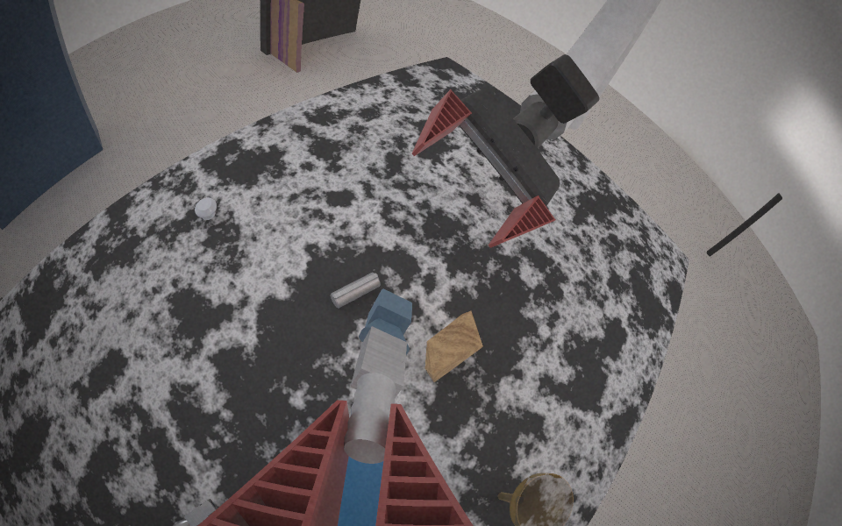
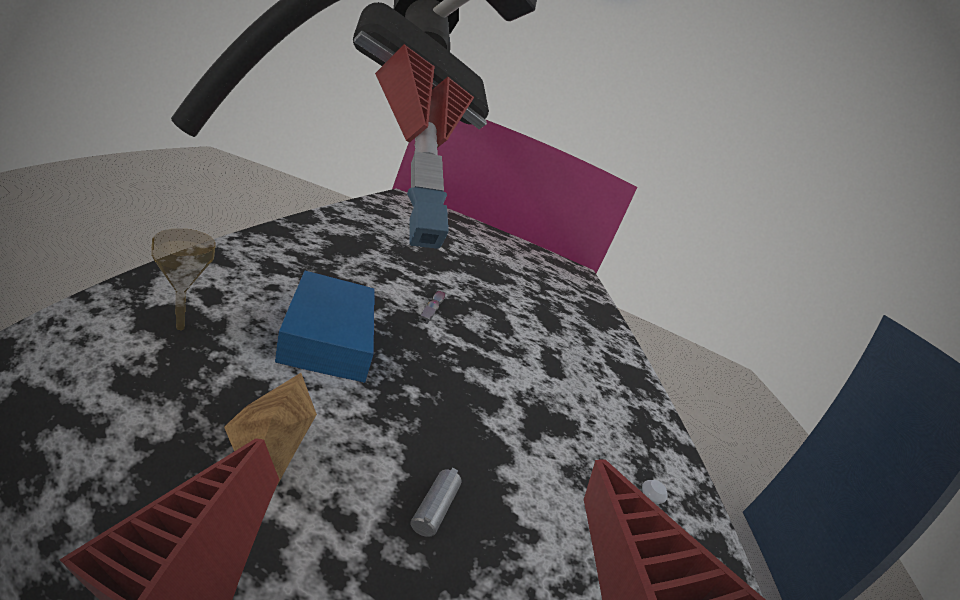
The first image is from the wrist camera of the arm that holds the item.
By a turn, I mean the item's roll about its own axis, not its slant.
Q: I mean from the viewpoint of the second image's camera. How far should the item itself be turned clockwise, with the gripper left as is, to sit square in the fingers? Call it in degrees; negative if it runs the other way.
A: 27
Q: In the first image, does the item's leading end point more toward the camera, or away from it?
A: Away
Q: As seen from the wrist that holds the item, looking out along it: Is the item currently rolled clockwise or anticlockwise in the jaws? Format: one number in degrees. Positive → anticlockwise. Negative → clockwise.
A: -27
